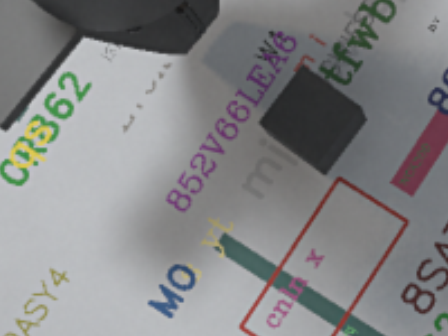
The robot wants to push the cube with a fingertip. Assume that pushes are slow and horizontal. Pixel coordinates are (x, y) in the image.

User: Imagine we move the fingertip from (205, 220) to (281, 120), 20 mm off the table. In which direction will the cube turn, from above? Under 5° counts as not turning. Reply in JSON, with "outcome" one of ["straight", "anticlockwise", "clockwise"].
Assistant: {"outcome": "clockwise"}
